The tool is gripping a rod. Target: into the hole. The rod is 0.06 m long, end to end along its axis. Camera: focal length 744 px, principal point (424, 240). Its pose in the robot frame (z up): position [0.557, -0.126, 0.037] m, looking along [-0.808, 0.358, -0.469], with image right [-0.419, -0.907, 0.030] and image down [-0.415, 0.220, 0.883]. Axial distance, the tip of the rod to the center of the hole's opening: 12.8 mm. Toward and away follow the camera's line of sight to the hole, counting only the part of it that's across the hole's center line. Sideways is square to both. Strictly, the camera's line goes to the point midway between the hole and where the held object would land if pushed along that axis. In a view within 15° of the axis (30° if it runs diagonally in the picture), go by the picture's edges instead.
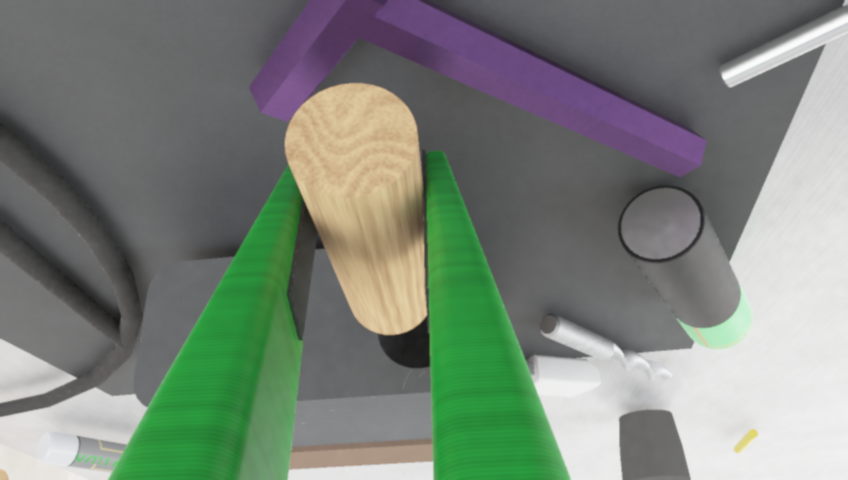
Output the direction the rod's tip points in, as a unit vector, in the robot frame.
[-0.92, 0.38, -0.08]
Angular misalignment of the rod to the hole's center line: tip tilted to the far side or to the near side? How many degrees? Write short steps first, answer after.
If it were straight, the rod would be seen about 26° from end-on
It's seen about 20° from end-on
Its rear end leans 26 - 20 = 6° to the near side, so its tip points to the far side
Final answer: 6° to the far side
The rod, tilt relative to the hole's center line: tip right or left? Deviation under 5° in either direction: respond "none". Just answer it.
none
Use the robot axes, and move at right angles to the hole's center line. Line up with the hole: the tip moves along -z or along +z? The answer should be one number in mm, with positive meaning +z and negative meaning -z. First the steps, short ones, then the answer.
Move right ≈ 2.7 mm, along [-0.28, -0.90, -0.33]
Move to the far side ≈ -4.0 mm, along [0.10, 0.31, -0.94]
z: 2.7 × -0.33 + -4.0 × -0.94 = 2.9 mm
Final answer: +2.9
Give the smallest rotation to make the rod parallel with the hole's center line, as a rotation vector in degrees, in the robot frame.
[1, 4, 5]
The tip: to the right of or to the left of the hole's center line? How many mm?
2.7 mm left
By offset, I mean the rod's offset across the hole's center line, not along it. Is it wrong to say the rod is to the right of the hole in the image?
Yes
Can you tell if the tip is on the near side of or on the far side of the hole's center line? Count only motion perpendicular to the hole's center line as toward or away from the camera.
far side
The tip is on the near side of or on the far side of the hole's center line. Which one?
far side
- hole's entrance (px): (418, 328)
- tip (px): (391, 293)
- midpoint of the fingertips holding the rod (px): (370, 175)
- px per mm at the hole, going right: 4.6
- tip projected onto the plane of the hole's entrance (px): (400, 317)
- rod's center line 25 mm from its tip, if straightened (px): (366, 236)
